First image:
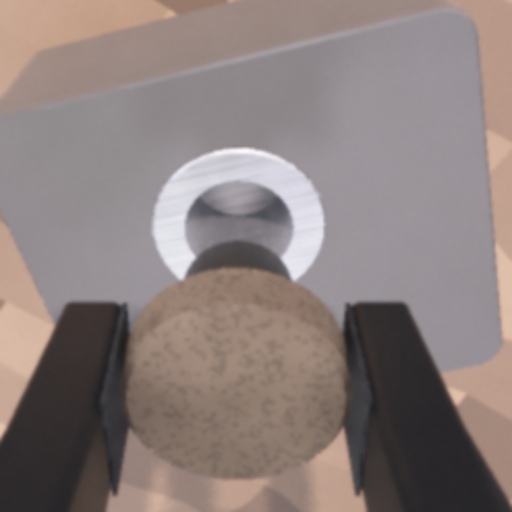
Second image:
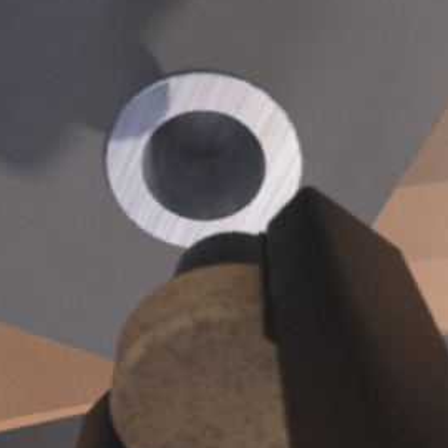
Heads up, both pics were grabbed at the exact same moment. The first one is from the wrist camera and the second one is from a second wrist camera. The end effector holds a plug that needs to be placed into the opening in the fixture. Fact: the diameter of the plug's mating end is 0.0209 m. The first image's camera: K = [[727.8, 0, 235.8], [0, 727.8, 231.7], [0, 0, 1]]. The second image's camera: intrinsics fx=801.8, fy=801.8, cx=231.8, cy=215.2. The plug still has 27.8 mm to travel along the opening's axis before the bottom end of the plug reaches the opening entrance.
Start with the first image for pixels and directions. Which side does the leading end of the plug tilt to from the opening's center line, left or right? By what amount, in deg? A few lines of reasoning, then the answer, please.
Leading end at [237, 287]
20 mm back along its center line: [236, 374]
If it were straight, that would be at [238, 375]
The difference has a component of 1.9 px left
At about 7.64 px/mm, that's 1.9 / 7.64 = 0.2 mm
Its rear end leans asin(0.2 / 20) = 1° that way, so its leading end points right
So: 1° right

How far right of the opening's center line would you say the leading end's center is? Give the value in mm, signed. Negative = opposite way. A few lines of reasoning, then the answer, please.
Leading end at [237, 287], opening at [238, 229]
Gap along the axis ≈ 27.8 mm
Pushed straight in, it lands at [237, 201]
Its miss has a component of 1.1 px left
Scale that way ≈ 5.27 px/mm
Offset = 1.1 / 5.27 = 0.2 mm
So: -0.2

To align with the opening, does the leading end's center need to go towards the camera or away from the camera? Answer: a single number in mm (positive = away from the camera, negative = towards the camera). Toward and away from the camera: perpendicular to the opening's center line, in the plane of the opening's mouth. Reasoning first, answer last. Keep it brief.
The first image: leading end at [237, 287], opening at [238, 229]
The second image: leading end at [233, 281], opening at [203, 167]
Let g be the gap along the axis, d the offset away from the first image's camera, and s the offset to the right in the first image
s ≈ -0.2 mm
In the first image it looks 8.9 mm out along the axis: 0.51 g + 0.86 d = 8.9
In the second image it looks 15.7 mm out along the axis: 0.46 g - 0.49 d + 0.74 s = 15.7
Solving: g = 27.9 mm, d = -6.2 mm
So: 6.2

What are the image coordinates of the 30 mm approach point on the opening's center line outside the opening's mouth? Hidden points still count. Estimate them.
[239, 327]

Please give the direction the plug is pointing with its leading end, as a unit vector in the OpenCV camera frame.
[0.01, -0.50, 0.87]

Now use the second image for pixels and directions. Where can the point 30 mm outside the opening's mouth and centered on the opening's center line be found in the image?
[197, 269]

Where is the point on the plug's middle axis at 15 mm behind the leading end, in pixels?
[235, 351]

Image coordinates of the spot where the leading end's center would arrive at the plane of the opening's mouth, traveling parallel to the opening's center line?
[233, 186]
